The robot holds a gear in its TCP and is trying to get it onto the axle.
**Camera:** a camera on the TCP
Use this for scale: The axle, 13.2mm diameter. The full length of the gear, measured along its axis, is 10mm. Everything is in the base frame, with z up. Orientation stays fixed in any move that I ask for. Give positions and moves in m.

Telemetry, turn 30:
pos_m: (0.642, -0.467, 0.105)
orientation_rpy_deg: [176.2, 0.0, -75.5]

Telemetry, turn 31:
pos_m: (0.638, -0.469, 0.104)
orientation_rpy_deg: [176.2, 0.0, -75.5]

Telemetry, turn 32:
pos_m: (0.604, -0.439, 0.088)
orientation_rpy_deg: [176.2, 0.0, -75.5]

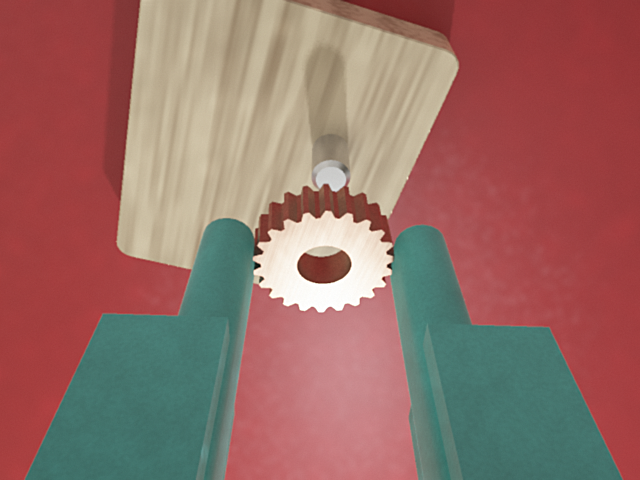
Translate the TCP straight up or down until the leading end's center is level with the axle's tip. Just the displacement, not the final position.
(0.000, 0.000, -0.043)
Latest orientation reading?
[176.2, 0.0, -75.5]
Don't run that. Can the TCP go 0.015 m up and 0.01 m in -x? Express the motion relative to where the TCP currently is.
(-0.010, 0.000, 0.015)
